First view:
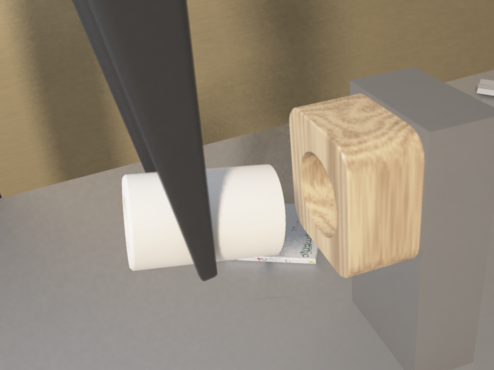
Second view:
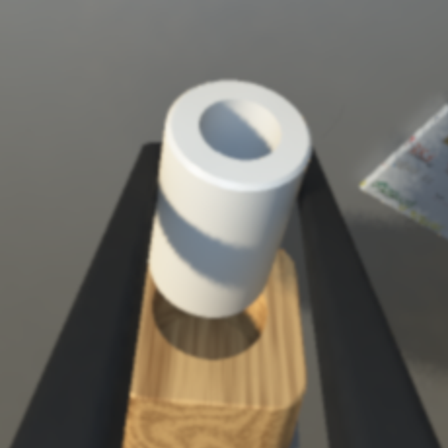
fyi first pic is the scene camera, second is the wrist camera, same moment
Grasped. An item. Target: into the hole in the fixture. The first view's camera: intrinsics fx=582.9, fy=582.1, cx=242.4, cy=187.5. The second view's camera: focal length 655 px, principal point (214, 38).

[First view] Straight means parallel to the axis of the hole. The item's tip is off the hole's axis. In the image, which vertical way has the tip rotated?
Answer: Down
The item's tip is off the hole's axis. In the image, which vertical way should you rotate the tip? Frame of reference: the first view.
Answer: Up
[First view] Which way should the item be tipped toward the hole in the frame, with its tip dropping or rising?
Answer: rising
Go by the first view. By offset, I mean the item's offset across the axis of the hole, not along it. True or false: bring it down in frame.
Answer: False
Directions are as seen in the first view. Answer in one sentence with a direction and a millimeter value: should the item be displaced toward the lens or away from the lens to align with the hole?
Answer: It should be displaced 1.4 mm away from the lens.
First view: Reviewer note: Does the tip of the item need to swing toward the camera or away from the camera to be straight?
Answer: The tip needs to swing 2° toward the camera.
